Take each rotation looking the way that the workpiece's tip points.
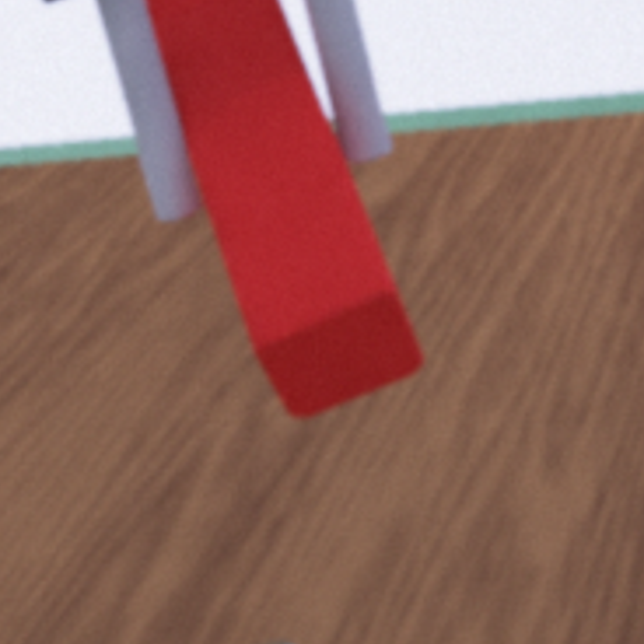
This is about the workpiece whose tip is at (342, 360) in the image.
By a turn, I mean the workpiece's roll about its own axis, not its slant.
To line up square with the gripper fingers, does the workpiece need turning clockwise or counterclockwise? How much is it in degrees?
Counterclockwise, 9°

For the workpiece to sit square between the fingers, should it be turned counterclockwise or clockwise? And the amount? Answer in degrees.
Counterclockwise, 9°
